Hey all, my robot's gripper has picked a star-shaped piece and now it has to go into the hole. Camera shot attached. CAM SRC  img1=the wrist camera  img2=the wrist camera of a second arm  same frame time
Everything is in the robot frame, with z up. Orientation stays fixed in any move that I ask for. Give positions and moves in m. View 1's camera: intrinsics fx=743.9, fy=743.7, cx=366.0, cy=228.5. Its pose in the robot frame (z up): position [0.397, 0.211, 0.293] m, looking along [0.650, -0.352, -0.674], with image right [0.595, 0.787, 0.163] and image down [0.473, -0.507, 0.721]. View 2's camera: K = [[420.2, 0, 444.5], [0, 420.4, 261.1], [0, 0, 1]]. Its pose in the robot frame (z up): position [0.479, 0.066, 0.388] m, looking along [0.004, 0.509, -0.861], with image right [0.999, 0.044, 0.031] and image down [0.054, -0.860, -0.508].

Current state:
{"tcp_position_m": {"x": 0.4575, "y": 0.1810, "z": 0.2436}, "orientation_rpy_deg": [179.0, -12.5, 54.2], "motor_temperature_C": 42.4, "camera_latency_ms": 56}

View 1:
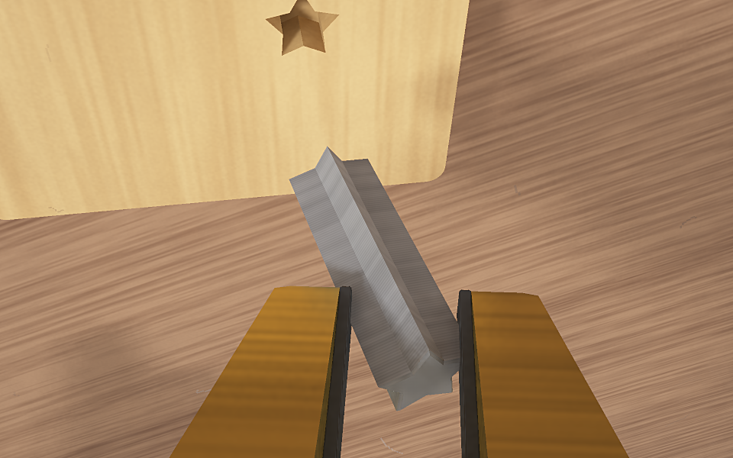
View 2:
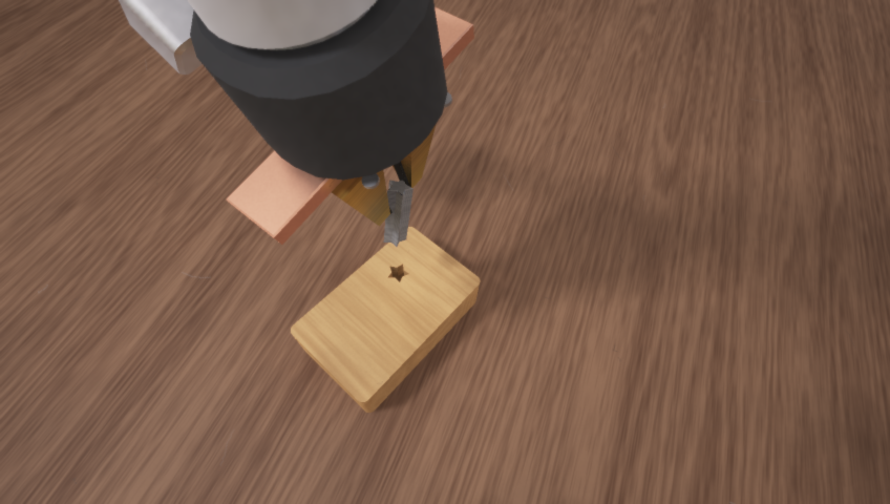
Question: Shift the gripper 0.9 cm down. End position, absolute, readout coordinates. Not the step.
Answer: {"x": 0.4575, "y": 0.1810, "z": 0.2346}
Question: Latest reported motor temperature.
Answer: 42.4 C
